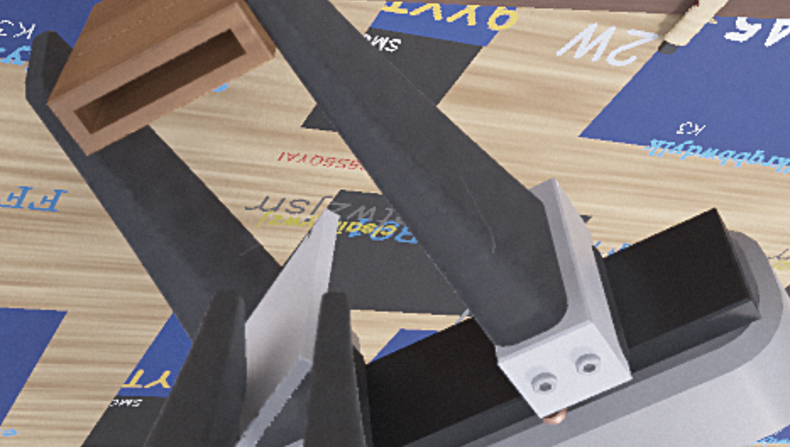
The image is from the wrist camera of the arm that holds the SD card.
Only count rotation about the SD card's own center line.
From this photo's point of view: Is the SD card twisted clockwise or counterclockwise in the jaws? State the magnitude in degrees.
Clockwise, 30 degrees
